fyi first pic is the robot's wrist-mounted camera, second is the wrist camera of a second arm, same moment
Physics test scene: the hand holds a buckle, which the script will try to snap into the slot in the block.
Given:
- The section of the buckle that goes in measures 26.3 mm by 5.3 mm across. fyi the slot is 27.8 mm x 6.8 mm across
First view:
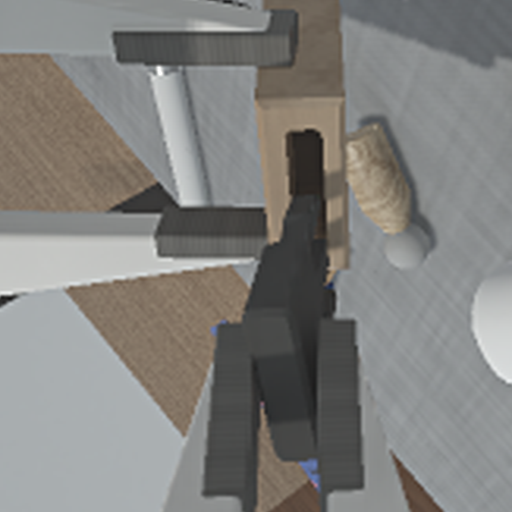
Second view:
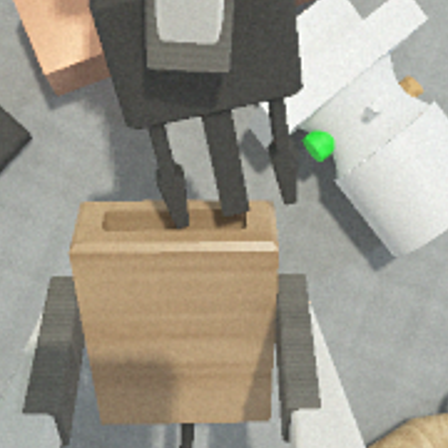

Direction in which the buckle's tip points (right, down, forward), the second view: [0.14, 0.66, 0.74]
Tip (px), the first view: (315, 250)
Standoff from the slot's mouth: 2 mm
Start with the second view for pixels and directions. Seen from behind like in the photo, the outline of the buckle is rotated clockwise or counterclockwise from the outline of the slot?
counterclockwise
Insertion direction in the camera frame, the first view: [-0.06, -0.69, 0.72]
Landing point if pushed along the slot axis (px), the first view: (314, 243)
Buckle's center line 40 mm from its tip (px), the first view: (288, 368)
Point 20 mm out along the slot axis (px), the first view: (307, 259)
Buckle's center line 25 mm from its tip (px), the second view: (212, 95)
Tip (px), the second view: (235, 207)
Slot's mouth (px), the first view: (307, 194)
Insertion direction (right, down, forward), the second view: [-0.01, 0.74, 0.67]
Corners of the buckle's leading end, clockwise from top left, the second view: (173, 211), (292, 185), (297, 202), (176, 229)
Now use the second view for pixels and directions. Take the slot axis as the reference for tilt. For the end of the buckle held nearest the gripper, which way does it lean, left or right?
left
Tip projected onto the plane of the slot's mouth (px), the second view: (235, 216)
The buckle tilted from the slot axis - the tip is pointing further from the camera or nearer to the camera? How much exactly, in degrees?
Further, 6°
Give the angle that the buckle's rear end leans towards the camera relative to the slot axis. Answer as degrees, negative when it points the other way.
6
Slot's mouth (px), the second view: (175, 219)
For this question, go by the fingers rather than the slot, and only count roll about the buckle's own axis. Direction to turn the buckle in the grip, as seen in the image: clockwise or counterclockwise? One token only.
clockwise
